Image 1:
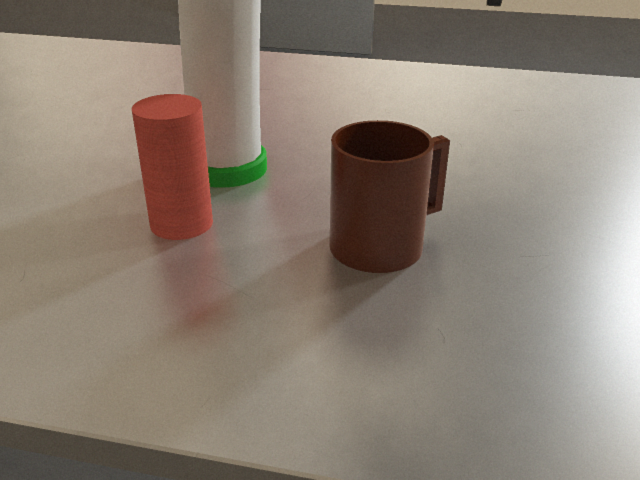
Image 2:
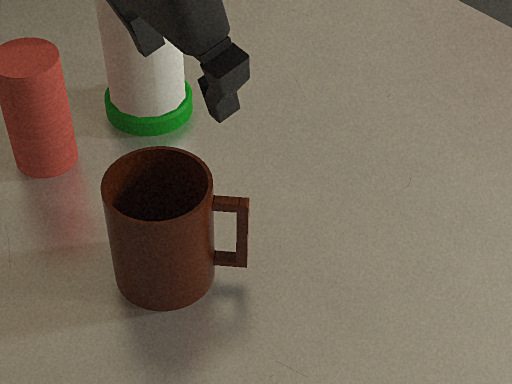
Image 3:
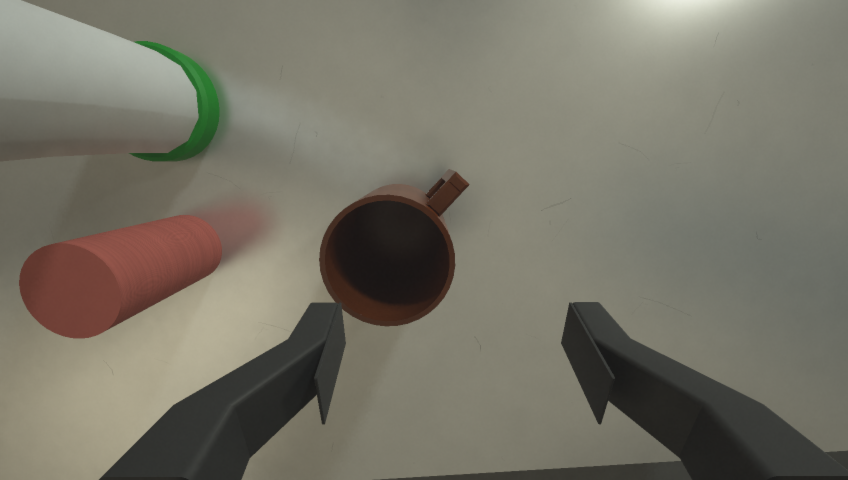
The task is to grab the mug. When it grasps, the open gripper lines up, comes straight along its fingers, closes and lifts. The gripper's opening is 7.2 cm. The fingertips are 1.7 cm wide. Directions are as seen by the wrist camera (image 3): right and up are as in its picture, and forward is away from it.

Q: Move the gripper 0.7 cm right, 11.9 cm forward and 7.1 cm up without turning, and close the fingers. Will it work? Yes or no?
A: No
